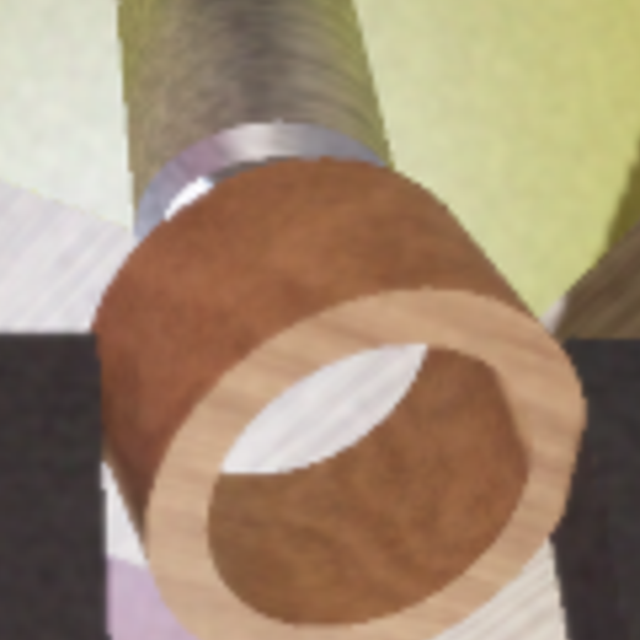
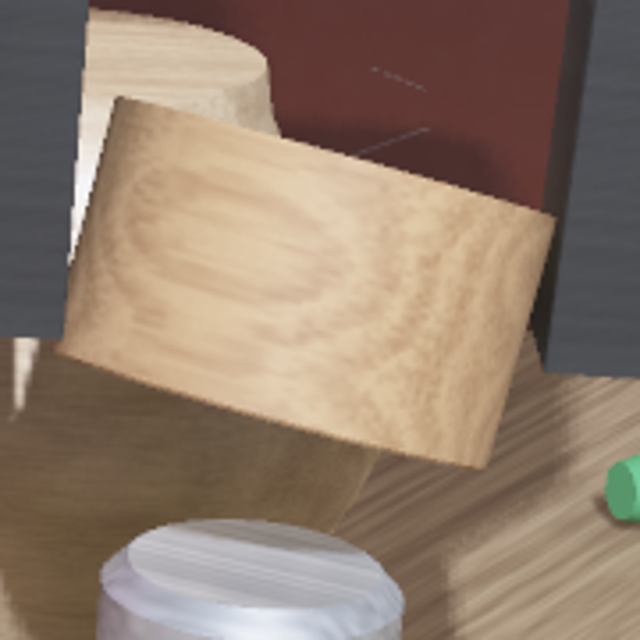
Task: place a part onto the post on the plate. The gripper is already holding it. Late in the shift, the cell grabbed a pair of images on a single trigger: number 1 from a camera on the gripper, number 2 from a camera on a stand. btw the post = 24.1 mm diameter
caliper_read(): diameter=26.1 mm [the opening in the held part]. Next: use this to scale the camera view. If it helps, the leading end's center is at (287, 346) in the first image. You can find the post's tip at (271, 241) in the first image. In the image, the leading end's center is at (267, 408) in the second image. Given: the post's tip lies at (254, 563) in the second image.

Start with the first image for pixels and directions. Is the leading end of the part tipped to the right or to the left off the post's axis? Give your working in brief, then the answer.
Leading end at (287, 346)
10 mm back along its center line: (328, 416)
If it were straight, that would be at (300, 441)
The difference has a component of 31.1 px to the right
At about 12.64 px/mm, that's 31.1 / 12.64 = 2.5 mm
Its rear end leans asin(2.5 / 10) = 14° that way, so its leading end points to the left
Answer: Left

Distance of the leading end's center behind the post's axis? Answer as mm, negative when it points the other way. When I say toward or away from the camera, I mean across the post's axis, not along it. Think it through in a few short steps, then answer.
The first image: leading end at (287, 346), post at (271, 241)
The second image: leading end at (267, 408), post at (254, 563)
Let g be the gap along the axis, d the offset away from the first image's camera, and s the offset to the right in the first image
s ≈ 0.0 mm
In the first image it looks 8.7 mm out along the axis: 0.71 g + 0.71 d = 8.7
In the second image it looks 12.0 mm out along the axis: 0.94 g - 0.33 d + 0.11 s = 12.0
Solving: g = 12.6 mm, d = -0.4 mm
Answer: -0.4

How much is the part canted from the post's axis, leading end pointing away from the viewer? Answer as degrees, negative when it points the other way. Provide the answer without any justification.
11
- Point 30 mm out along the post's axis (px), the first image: (311, 519)
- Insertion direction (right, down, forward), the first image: [0.00, -0.79, 0.61]
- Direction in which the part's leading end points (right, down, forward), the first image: [-0.20, -0.60, 0.77]
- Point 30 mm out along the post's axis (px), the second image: (289, 192)
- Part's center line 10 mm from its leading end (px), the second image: (302, 283)
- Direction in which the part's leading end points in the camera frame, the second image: [-0.27, 0.95, 0.15]
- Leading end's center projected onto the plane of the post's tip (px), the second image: (252, 561)
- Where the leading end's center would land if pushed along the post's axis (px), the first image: (271, 239)

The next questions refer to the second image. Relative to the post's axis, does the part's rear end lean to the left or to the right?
Right
